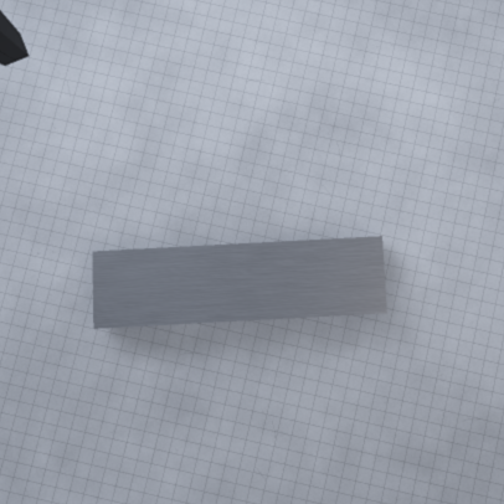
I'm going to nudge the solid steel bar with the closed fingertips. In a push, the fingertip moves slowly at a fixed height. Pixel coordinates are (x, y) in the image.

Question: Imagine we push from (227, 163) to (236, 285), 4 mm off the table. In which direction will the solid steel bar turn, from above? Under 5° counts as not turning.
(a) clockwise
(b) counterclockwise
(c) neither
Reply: b
